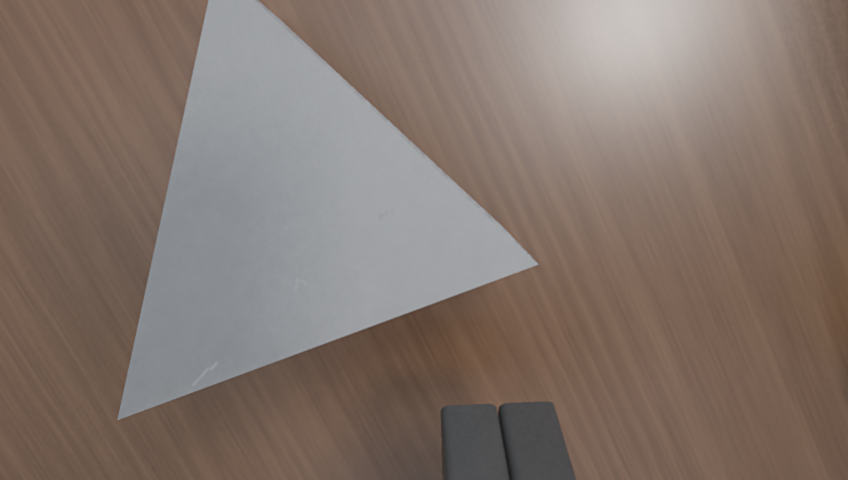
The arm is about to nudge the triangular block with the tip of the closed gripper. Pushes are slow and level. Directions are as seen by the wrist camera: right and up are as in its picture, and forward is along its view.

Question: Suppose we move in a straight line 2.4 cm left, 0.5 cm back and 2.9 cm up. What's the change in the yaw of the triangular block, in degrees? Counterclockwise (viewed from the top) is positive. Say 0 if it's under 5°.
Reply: 0

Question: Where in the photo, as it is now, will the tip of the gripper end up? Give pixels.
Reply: (335, 262)
